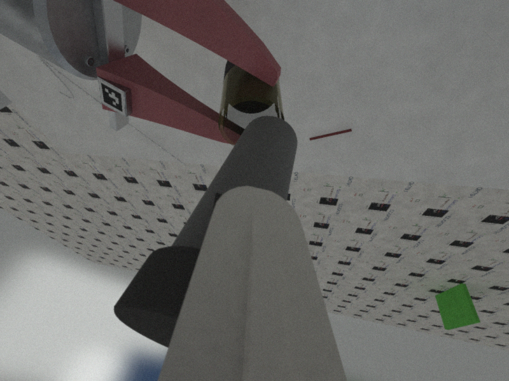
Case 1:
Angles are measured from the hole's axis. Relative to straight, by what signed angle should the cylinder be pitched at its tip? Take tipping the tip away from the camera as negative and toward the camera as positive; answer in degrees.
+15.6°
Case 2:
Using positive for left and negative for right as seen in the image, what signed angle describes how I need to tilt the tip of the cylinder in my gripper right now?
13.6°
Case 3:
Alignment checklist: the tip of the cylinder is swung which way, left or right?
right
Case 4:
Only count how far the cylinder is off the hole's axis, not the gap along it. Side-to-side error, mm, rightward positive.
9 mm
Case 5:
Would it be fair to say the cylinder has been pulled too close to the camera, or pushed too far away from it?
pushed
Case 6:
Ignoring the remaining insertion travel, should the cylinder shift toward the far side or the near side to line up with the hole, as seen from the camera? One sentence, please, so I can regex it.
It should shift toward the near side.
